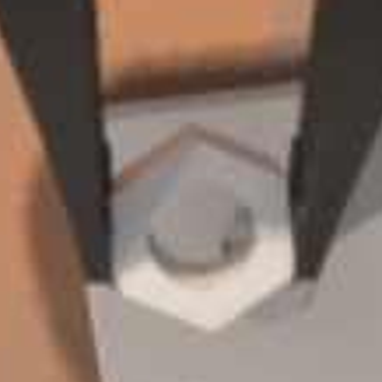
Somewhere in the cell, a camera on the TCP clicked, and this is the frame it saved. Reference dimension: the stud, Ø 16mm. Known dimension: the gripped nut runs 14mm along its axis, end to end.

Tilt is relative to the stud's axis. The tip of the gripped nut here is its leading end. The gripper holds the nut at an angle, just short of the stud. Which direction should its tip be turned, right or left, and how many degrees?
Right, 5 degrees
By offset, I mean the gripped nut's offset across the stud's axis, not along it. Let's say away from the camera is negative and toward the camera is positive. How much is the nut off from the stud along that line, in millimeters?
+12.1 mm
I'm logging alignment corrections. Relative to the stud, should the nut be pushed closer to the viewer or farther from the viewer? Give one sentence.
It should be pushed farther from the viewer.
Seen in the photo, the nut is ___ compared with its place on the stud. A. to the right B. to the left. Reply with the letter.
B
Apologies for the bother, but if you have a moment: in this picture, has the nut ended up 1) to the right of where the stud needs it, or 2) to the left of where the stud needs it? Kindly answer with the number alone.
2
